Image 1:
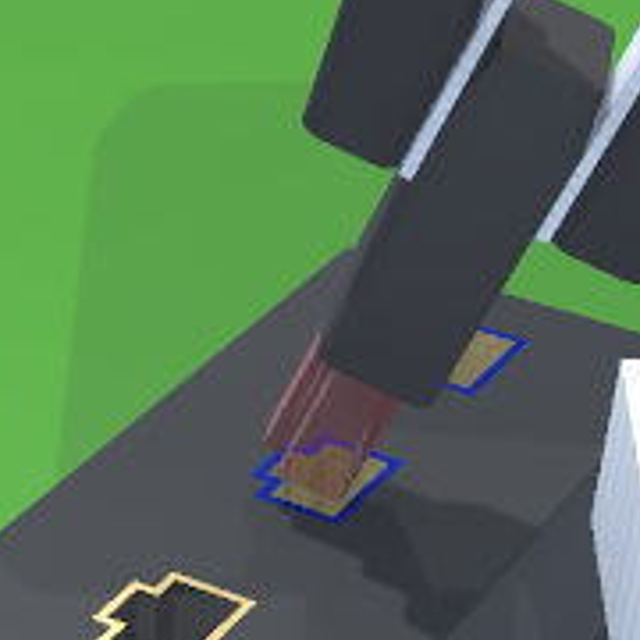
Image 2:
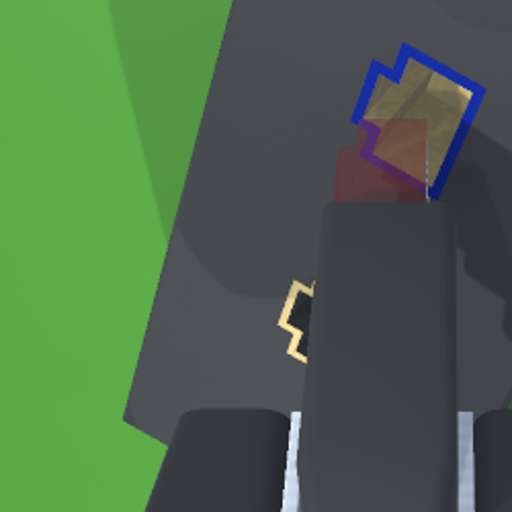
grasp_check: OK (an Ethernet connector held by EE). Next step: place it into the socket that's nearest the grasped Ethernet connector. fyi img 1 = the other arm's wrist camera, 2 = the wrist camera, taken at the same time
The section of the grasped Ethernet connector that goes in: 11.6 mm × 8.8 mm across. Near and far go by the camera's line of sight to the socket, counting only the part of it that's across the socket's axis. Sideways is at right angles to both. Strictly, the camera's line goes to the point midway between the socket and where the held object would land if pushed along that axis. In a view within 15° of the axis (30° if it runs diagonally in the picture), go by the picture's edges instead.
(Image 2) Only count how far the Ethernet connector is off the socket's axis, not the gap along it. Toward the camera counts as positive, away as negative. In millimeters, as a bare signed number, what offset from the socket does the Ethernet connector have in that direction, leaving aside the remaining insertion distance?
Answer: -3
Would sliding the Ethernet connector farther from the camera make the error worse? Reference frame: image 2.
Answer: Yes
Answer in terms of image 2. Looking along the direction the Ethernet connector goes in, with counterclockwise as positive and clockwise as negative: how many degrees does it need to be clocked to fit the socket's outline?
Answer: -20°
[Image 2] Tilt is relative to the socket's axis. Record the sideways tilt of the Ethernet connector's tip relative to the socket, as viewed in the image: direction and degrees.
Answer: Left, 20°
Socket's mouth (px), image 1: (329, 479)
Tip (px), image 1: (317, 455)
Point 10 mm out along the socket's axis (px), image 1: (337, 391)
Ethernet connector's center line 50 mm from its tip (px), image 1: (550, 52)
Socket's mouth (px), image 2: (420, 124)
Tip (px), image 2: (394, 168)
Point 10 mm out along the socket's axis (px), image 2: (382, 170)
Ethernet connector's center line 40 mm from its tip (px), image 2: (382, 463)
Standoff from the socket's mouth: 4 mm
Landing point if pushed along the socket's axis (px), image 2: (410, 148)
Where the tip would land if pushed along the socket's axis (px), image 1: (314, 493)
